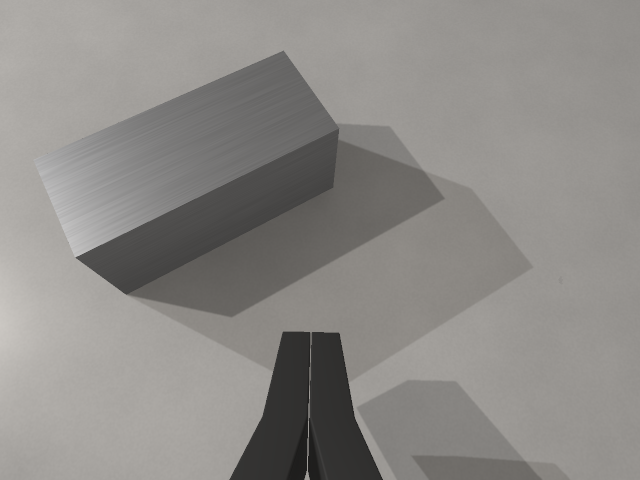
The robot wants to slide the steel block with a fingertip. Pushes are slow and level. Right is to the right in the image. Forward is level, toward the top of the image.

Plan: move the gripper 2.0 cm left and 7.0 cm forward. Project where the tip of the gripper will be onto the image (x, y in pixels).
[242, 103]

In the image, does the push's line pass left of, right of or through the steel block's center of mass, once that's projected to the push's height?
Right of it

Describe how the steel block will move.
It slides, and turns counterclockwise by about 45° (seen from above).

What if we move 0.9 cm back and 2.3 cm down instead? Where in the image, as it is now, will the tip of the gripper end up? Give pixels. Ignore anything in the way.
[309, 404]

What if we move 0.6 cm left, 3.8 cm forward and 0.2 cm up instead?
[286, 204]

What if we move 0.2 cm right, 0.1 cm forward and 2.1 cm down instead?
[319, 364]
